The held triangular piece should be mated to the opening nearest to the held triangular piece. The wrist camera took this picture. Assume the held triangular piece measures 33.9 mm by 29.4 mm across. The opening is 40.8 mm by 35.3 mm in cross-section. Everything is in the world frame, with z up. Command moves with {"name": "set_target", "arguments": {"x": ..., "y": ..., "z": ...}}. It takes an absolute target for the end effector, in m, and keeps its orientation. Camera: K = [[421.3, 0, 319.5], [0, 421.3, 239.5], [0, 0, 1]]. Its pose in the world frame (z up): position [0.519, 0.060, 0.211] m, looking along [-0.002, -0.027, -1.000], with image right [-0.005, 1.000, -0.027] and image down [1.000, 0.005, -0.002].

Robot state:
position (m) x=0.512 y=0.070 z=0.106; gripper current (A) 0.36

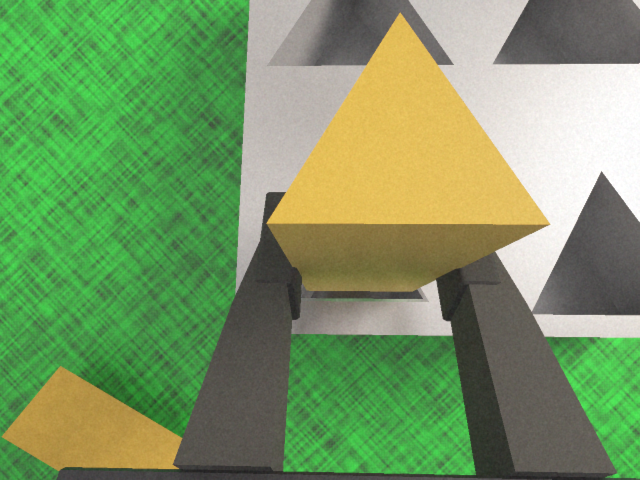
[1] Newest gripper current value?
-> 0.36 A

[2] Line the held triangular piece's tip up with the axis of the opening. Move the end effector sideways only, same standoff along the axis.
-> {"name": "set_target", "arguments": {"x": 0.512, "y": 0.071, "z": 0.106}}
